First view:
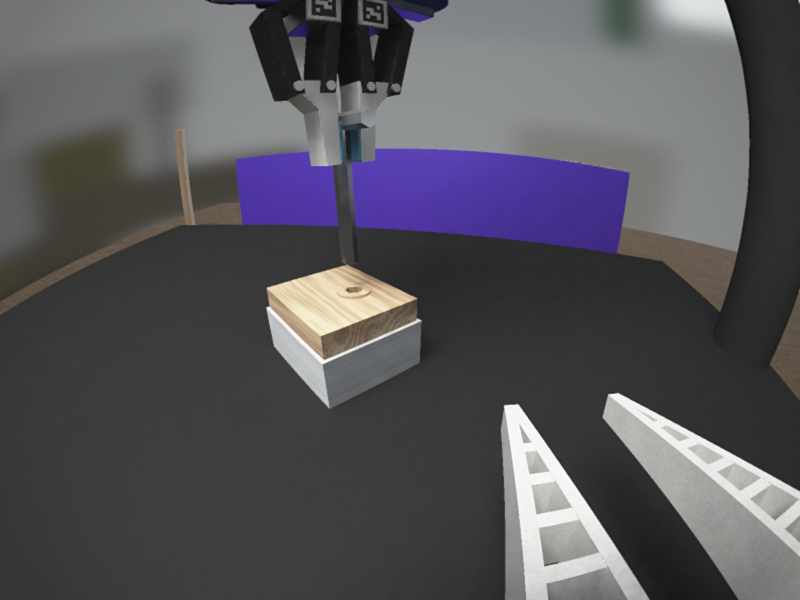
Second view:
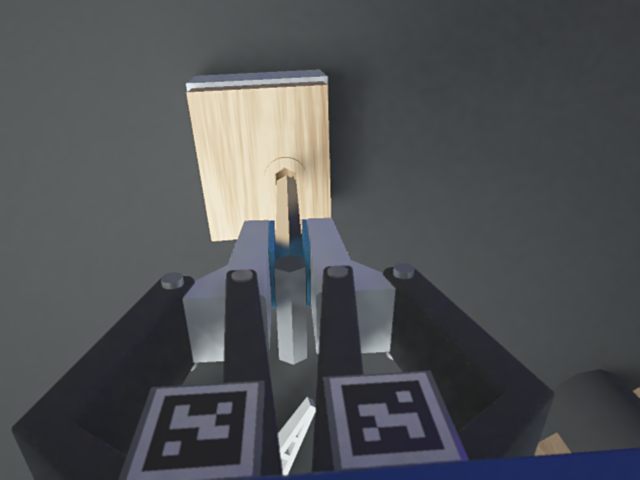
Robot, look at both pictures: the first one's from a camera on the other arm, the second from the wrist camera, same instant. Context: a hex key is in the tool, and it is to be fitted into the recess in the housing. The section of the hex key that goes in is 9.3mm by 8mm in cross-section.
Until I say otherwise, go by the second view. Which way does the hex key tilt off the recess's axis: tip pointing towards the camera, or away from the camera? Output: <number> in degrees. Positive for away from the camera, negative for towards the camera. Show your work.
Tip at (286, 185)
50 mm back along its center line: (288, 238)
If it were straight, that would be at (295, 239)
The difference has a component of 1.8 px towards the camera
At about 2.82 px/mm, that's 1.8 / 2.82 = 0.6 mm
Its rear end leans asin(0.6 / 50) = 1° that way, so its tip points away from the camera
So: 1

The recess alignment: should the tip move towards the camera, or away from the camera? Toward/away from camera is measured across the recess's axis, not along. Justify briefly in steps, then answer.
The second view: tip at (286, 185), recess at (285, 178)
The first view: tip at (350, 262), recess at (354, 288)
Let g be the gap along the axis, d the offset away from the second view's camera, and s the offset to the right in the second view
s ≈ 0.1 mm
In the second view it looks 2.8 mm out along the axis: 0.33 g + 0.94 d = 2.8
In the first view it looks 14.4 mm out along the axis: 0.91 g - 0.33 d + 0.24 s = 14.4
Solving: g = 15.0 mm, d = -2.3 mm
So: away

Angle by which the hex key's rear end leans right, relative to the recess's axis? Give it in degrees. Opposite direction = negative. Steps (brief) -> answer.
Tip at (286, 185)
50 mm back along its center line: (288, 238)
If it were straight, that would be at (295, 239)
The difference has a component of 5.9 px left
At about 3.18 px/mm, that's 5.9 / 3.18 = 1.9 mm
Its rear end leans asin(1.9 / 50) = 2° that way, so its tip points right
So: -2

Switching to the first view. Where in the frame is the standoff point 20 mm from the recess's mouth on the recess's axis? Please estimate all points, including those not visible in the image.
(352, 254)

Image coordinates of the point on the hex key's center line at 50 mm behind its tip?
(342, 168)

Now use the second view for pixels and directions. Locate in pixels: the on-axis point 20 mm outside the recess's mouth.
(288, 194)

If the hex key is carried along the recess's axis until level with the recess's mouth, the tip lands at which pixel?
(285, 173)

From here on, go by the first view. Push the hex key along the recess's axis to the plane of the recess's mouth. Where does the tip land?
(351, 287)
